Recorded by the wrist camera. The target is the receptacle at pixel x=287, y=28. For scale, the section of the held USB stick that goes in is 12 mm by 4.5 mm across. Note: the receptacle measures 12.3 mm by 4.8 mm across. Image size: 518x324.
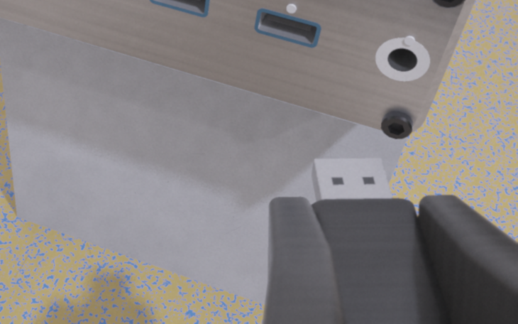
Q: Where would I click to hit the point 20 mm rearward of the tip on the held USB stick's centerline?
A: x=367, y=256
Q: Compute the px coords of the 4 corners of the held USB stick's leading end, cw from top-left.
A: x=313, y=157, x=381, y=157, x=377, y=174, x=310, y=175
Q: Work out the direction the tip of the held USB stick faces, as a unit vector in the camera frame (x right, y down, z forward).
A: [0.00, -0.65, 0.76]
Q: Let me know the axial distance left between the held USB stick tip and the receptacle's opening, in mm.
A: 34.3
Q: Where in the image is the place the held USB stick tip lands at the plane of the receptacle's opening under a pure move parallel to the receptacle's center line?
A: x=376, y=56
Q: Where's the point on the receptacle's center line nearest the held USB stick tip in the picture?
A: x=242, y=130
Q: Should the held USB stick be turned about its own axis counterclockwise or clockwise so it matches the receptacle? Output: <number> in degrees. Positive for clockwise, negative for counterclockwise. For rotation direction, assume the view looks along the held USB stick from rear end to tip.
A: 6
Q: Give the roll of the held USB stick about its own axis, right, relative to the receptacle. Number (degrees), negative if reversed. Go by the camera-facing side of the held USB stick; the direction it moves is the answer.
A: -6
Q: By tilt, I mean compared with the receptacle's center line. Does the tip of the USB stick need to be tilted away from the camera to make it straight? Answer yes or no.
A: no
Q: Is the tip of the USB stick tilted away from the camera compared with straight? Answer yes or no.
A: yes
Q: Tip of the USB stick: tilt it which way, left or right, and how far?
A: 20° to the right
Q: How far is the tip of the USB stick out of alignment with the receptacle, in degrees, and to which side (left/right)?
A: 20 degrees, left
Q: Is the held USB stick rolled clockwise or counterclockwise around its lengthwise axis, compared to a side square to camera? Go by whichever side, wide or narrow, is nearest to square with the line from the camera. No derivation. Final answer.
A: clockwise
